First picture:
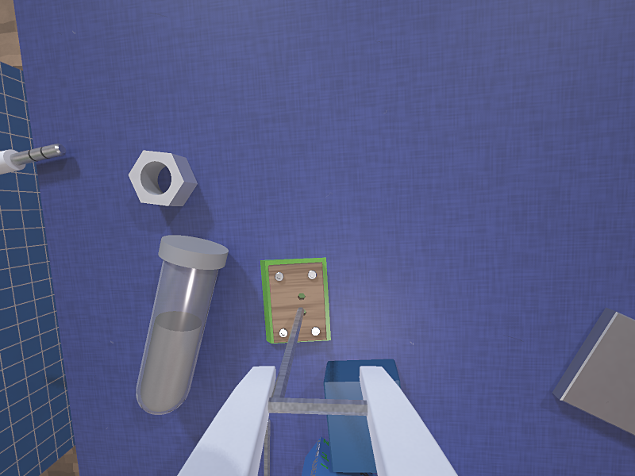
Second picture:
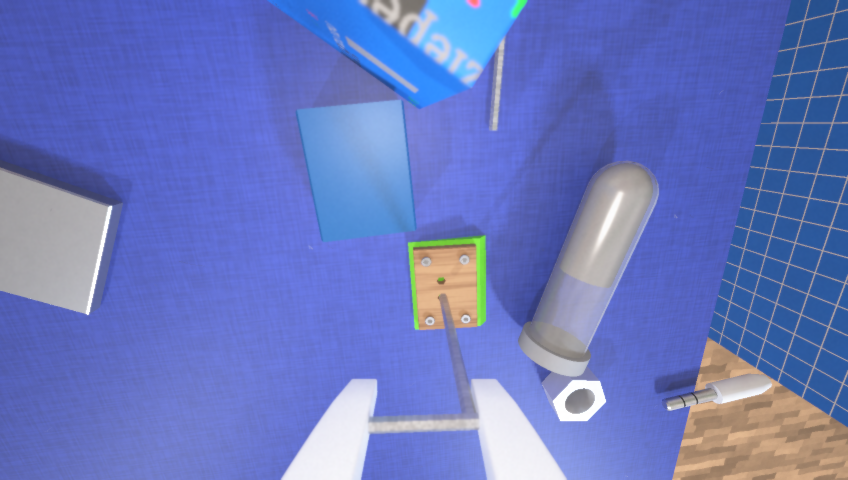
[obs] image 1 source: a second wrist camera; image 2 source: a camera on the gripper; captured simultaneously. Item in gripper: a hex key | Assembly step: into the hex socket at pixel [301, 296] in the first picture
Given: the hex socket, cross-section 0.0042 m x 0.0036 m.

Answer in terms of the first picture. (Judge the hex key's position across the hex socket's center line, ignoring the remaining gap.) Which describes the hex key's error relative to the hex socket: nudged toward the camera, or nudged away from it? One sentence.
It's nudged away from the camera.
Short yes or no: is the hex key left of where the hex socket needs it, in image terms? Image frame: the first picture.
No
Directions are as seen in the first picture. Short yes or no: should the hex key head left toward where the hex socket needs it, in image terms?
Yes
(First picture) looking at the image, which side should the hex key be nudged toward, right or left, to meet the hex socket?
left
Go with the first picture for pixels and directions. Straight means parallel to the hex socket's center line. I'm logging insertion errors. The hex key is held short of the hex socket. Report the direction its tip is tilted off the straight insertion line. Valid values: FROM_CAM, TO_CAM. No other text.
TO_CAM
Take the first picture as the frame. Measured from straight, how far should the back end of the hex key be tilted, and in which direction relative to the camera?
3°, toward the camera
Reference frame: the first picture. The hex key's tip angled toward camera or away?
toward
